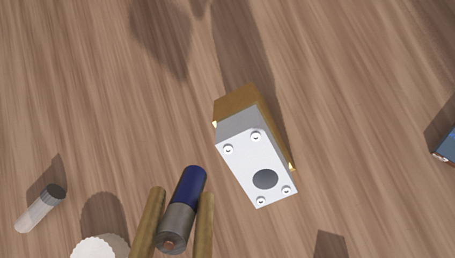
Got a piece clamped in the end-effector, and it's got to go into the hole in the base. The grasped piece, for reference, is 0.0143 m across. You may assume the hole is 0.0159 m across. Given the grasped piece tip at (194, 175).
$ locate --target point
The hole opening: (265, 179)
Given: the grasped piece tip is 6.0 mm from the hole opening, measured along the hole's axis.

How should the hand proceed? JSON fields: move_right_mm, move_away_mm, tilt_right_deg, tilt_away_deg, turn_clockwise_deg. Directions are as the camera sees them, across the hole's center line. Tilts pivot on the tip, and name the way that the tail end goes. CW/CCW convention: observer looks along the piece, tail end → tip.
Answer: {"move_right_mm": 41.2, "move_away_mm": 9.6, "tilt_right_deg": 7, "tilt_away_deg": 3, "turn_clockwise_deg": 0}

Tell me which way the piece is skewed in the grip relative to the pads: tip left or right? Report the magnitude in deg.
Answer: right, 7°

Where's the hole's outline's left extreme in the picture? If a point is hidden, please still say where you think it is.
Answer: (252, 179)

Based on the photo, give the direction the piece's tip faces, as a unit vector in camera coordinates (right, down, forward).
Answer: [0.11, -0.43, 0.90]

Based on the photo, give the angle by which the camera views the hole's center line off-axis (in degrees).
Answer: 39°

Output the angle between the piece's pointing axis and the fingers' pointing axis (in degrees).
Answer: 8°

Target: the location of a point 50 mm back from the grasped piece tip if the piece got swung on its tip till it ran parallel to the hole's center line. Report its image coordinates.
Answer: (184, 247)

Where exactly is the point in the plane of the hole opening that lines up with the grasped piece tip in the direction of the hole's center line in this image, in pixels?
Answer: (195, 168)
